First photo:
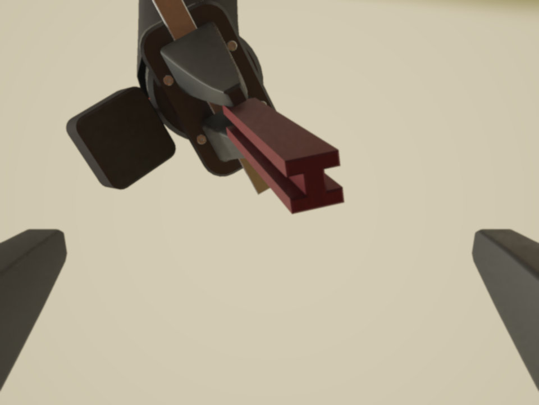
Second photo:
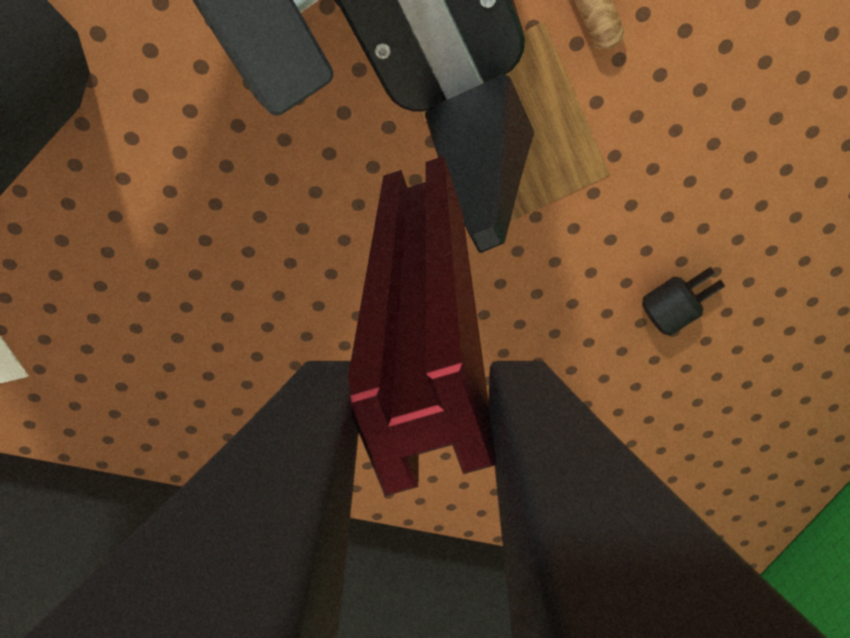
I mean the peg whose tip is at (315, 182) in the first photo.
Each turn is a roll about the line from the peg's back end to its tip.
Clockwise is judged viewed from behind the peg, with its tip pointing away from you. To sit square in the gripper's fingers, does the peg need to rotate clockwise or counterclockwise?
Clockwise
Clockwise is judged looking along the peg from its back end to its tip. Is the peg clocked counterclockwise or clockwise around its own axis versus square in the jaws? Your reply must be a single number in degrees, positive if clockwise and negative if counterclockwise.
-18
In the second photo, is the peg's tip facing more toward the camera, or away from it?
Away
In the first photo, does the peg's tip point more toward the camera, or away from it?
Toward
